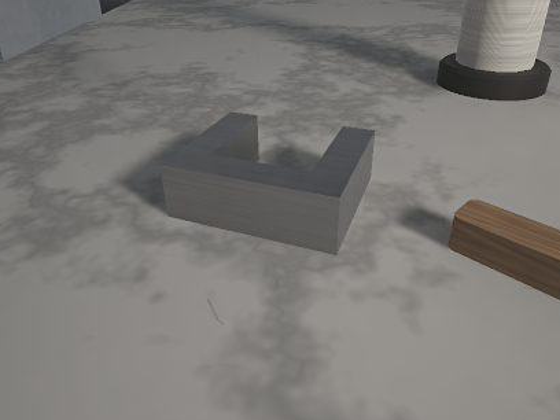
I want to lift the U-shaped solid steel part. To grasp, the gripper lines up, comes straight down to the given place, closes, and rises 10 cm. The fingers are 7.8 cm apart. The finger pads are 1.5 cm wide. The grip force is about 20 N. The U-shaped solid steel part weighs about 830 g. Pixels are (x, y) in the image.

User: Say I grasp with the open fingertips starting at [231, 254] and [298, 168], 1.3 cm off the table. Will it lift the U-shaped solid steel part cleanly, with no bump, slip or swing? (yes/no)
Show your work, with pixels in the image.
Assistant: Way in: clear.
The fingers overlap it by 1.7 cm from their tips.
Width at the pads: 1.7 cm
Once gripped, the pads press on it head-on.
Weight: about 830 g
Center of mass: [269, 178], 2.2 cm horizontally from the middle of where it's gripped
The pads can hold that.
Answer: yes
